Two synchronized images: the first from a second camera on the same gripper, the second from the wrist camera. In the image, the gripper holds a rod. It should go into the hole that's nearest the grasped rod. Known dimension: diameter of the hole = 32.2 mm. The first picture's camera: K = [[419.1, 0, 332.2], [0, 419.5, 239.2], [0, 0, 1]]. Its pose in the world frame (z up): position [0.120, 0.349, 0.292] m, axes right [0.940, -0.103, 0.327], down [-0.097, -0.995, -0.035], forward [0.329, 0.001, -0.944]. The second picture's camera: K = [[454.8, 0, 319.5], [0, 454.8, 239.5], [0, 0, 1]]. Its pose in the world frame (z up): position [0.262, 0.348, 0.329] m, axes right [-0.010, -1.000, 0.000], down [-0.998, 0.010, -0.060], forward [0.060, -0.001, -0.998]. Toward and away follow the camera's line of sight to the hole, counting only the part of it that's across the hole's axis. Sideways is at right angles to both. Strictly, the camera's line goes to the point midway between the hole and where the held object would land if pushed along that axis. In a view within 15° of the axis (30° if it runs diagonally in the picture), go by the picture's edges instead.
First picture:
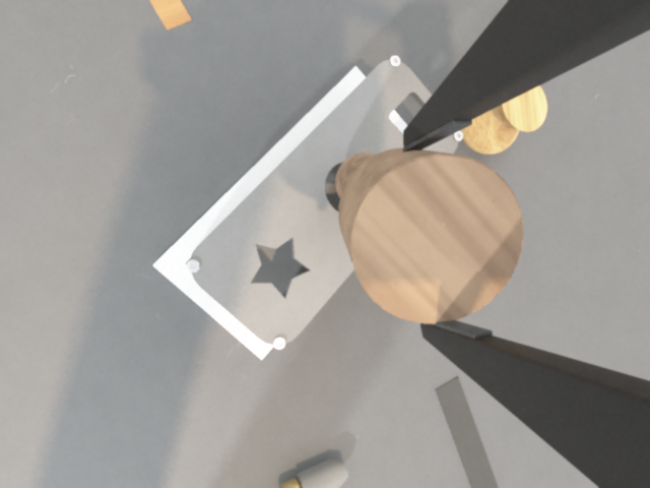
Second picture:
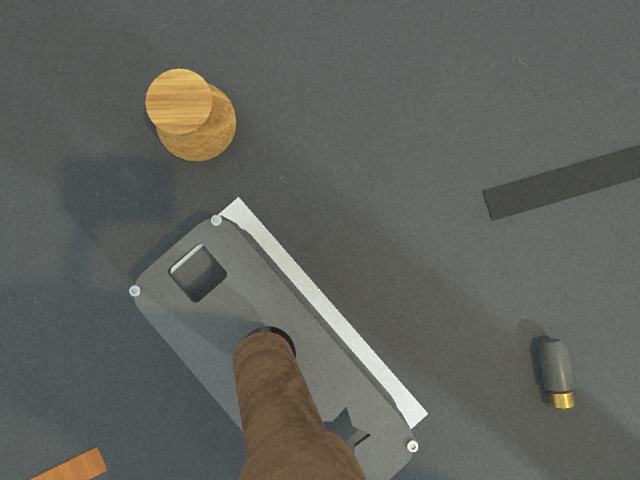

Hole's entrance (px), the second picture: (267, 354)
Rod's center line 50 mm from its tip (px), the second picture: (278, 412)
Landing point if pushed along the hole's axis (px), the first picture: (353, 186)
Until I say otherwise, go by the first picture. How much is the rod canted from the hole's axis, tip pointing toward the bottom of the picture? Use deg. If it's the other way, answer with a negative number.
-9
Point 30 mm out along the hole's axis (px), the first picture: (372, 179)
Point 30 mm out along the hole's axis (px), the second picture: (260, 366)
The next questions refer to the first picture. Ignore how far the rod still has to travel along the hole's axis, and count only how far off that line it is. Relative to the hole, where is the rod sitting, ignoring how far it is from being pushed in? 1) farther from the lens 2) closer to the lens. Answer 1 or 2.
1
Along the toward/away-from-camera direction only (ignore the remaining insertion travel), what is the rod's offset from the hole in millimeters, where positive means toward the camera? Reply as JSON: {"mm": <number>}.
{"mm": -1.6}
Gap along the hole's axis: 16.4 mm
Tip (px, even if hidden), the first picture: (364, 181)
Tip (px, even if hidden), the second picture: (262, 357)
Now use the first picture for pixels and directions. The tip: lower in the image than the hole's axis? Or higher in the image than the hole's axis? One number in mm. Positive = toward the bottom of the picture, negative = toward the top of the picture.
-0.6
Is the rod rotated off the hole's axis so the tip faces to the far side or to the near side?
Far side
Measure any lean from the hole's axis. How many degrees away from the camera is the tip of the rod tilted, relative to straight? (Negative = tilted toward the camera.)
20°
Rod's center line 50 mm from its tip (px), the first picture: (380, 195)
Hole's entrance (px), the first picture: (351, 188)
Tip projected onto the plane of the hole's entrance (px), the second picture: (265, 352)
